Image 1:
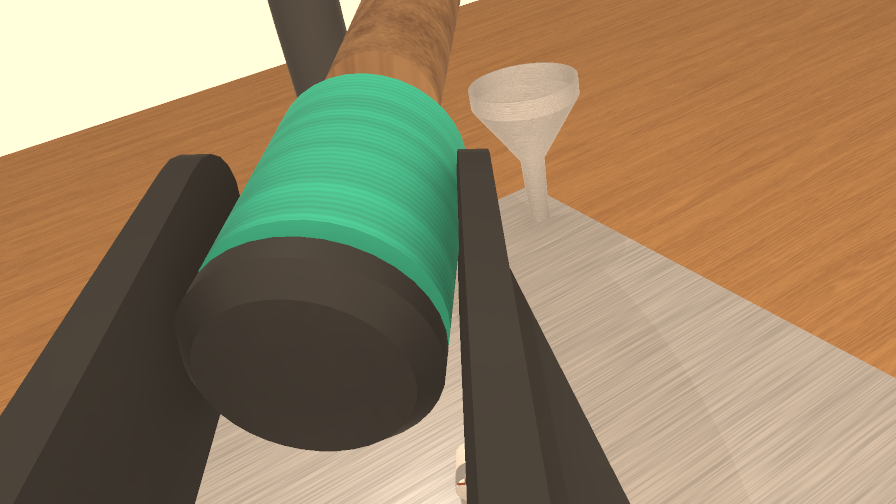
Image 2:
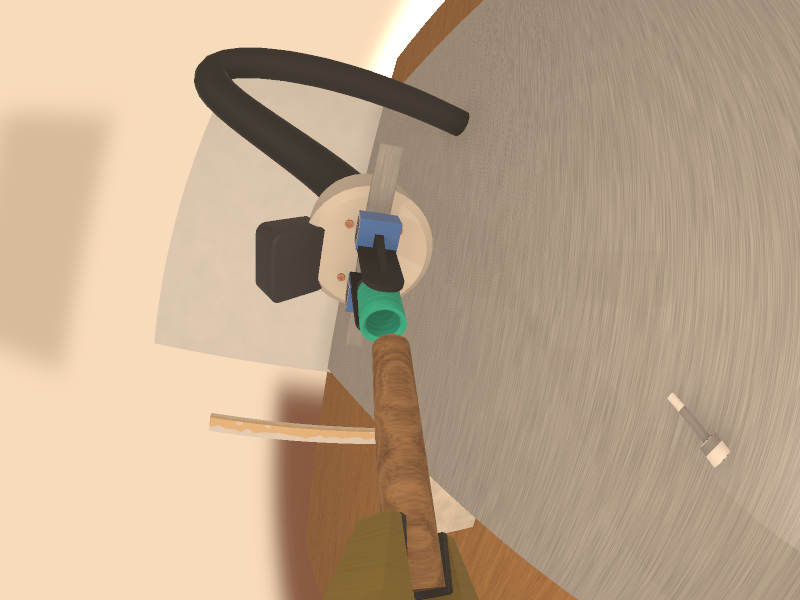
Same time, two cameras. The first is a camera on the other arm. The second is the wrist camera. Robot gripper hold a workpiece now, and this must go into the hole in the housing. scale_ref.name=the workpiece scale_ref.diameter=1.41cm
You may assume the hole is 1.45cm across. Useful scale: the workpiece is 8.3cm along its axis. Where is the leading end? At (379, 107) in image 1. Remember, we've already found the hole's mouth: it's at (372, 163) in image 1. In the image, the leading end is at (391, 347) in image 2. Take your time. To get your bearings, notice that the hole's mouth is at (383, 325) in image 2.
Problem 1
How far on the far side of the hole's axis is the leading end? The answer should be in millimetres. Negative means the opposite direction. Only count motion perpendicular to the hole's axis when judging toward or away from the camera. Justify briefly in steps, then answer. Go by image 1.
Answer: Image 1: leading end at (379, 107), hole at (372, 163)
Image 2: leading end at (391, 347), hole at (383, 325)
Let g be the gap along the axis, d the offset away from image 1's camera, and s the offset to the right in image 1
s ≈ -1.0 mm
In image 1 it looks 6.6 mm out along the axis: 0.55 g - 0.84 d - 0.01 s = 6.6
In image 2 it looks 1.5 mm across the axis (right is positive): 1.0 d + 0.04 s = 1.5
Solving: g = 14.3 mm, d = 1.5 mm
So: 1.5
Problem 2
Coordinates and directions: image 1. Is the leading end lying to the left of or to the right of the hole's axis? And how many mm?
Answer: 1.0 mm left
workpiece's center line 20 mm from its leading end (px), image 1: (402, 34)
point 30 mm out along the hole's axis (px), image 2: (392, 382)
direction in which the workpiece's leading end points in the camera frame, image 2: [-0.08, -0.59, 0.80]
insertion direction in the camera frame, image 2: [-0.14, -0.59, 0.80]
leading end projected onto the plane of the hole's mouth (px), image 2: (386, 323)
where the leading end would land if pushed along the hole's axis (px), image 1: (358, 172)
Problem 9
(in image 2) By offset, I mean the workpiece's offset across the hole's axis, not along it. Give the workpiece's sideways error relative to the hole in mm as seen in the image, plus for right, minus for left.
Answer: +1.5 mm
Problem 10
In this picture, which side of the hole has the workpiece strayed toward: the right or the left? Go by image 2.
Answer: It has strayed toward the right.
